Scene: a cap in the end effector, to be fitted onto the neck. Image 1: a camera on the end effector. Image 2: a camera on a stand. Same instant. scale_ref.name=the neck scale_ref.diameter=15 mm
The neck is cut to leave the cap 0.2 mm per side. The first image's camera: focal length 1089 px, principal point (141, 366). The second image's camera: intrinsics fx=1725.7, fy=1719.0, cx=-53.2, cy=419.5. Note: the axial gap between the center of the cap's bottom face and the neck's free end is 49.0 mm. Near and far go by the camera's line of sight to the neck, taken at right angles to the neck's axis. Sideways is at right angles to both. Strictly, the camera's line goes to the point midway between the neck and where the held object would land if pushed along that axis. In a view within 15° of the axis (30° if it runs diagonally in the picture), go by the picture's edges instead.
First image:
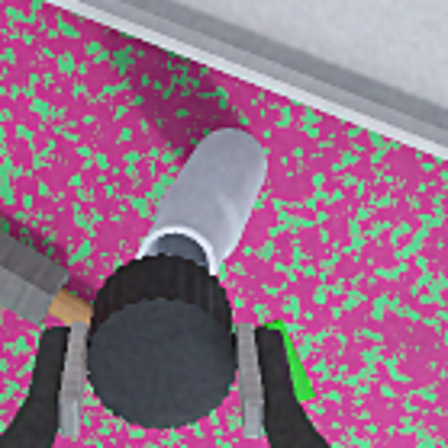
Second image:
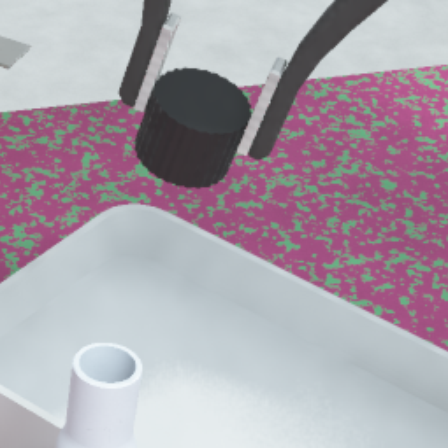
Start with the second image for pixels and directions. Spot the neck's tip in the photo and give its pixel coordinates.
(107, 364)

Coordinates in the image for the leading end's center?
(181, 154)

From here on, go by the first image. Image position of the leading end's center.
(161, 317)

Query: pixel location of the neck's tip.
(176, 264)

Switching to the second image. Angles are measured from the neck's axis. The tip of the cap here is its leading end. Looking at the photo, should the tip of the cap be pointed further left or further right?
It should be pointed further right.

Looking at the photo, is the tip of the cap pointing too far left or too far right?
It's pointing too far left.

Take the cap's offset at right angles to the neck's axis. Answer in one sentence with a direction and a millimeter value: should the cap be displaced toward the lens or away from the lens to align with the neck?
It should be displaced 9 mm toward the lens.

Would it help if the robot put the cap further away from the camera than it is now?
No

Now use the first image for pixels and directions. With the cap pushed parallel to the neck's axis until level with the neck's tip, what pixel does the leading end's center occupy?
(214, 213)

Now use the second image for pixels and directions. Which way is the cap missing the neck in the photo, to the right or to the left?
It's missing it to the right.

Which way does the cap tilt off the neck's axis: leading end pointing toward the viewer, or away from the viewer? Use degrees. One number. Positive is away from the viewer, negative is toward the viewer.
6

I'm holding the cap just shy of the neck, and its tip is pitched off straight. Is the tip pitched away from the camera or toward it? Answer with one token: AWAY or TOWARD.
AWAY

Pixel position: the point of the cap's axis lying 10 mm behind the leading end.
(196, 116)

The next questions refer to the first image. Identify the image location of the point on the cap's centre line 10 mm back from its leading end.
(161, 351)

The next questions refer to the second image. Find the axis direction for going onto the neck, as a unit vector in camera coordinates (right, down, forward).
[-0.04, 0.74, 0.67]

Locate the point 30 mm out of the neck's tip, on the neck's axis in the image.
(122, 251)

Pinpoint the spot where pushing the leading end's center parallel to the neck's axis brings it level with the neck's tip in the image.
(152, 344)

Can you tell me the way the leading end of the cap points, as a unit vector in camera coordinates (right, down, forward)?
[-0.19, 0.63, 0.75]

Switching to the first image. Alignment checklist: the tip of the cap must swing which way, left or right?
right
